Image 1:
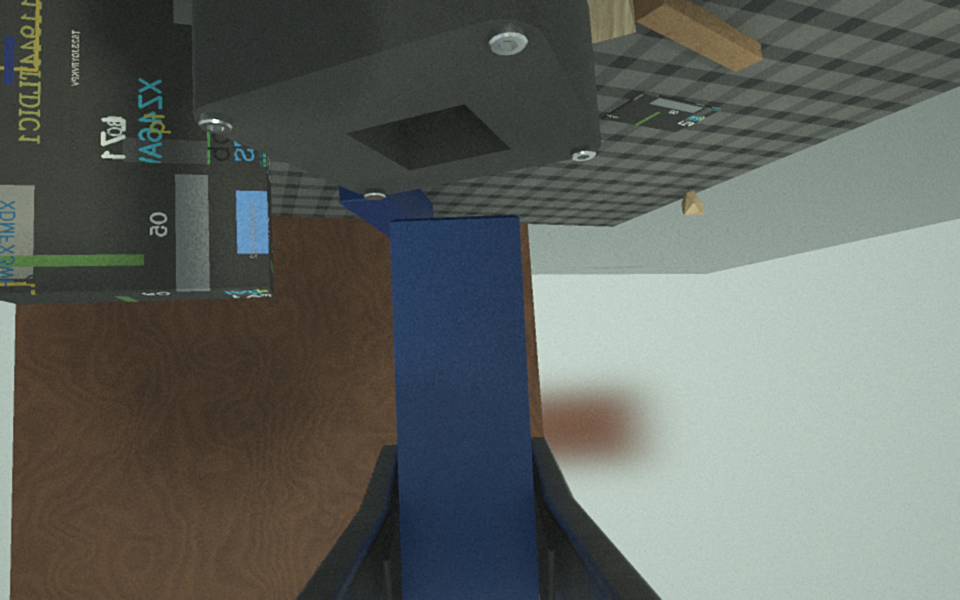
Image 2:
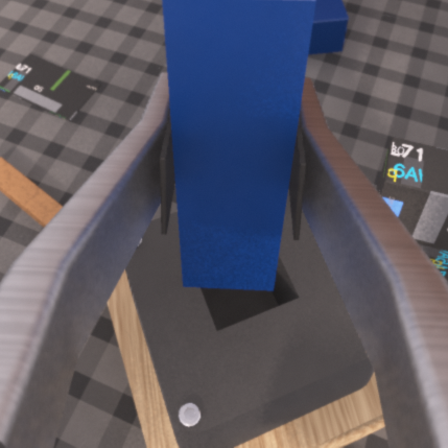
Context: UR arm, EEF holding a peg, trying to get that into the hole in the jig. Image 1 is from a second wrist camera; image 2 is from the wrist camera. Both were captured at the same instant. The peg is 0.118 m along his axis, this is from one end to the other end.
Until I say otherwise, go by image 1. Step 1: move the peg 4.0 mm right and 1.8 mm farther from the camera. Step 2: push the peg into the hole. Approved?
Not yet. That move goes the wrong way. Roll the peg 24° counterclockwise, as seen from its back end. Move the peg 4.0 mm left and 1.8 mm farther from the camera. Then guide it straight in.
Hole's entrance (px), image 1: x=433, y=141
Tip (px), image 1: x=455, y=229
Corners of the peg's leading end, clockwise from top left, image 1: x=393, y=219, x=515, y=214, x=505, y=237, x=405, y=241
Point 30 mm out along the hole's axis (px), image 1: x=440, y=262
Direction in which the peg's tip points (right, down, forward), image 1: [-0.05, -1.00, 0.08]
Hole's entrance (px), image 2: x=241, y=273
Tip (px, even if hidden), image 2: x=229, y=248
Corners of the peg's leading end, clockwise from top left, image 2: x=192, y=210, x=269, y=214, x=270, y=289, x=185, y=285
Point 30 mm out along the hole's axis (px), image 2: x=242, y=232
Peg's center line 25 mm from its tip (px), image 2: x=231, y=206
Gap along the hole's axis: 22.5 mm
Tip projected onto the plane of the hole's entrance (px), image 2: x=229, y=278
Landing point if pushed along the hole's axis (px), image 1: x=449, y=138
